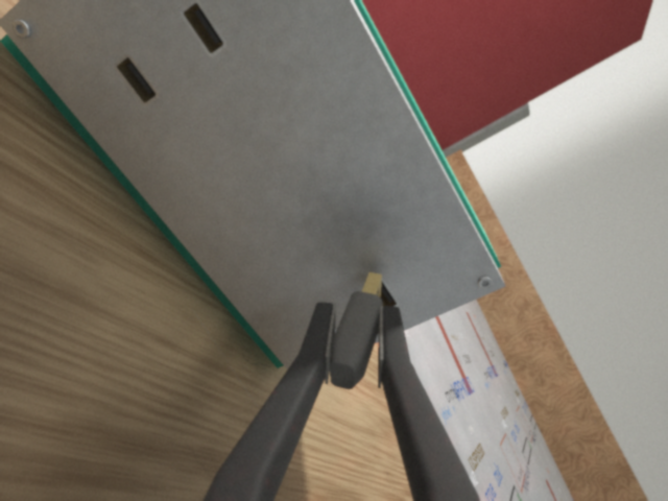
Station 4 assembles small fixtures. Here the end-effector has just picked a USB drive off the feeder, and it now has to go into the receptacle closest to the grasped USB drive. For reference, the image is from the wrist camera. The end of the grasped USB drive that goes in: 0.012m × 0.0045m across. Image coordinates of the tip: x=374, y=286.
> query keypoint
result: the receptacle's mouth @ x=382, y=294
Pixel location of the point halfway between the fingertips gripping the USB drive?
x=357, y=317
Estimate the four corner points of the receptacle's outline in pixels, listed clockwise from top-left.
x=367, y=284, x=380, y=278, x=397, y=304, x=385, y=309
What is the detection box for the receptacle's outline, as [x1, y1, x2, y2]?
[367, 278, 397, 309]
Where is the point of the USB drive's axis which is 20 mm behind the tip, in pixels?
x=360, y=326
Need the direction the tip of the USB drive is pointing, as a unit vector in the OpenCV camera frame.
[0.30, -0.57, 0.77]
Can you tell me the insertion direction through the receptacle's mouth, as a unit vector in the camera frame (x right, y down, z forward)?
[0.08, -0.46, 0.88]
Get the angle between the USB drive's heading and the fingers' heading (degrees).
16
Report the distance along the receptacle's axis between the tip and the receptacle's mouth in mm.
4.4 mm
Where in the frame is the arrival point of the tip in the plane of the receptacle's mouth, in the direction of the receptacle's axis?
x=374, y=279
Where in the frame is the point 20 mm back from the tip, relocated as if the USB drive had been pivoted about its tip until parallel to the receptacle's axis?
x=374, y=320
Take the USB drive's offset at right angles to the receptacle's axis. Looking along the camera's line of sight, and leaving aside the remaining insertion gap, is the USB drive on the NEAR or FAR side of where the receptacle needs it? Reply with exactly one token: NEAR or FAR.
NEAR
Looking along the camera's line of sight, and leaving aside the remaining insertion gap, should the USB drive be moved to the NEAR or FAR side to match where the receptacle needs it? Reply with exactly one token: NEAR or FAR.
FAR
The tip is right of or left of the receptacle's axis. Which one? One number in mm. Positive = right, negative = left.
-2.7
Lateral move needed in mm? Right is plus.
2.7 mm
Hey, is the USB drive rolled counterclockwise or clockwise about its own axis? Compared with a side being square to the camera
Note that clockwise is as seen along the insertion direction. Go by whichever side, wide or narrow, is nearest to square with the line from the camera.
Counterclockwise
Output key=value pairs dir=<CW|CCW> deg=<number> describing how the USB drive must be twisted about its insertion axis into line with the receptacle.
dir=CCW deg=33
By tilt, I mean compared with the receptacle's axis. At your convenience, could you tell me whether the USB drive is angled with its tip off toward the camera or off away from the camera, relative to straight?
Toward
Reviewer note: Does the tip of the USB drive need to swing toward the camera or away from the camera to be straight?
The tip needs to swing 8° away from the camera.
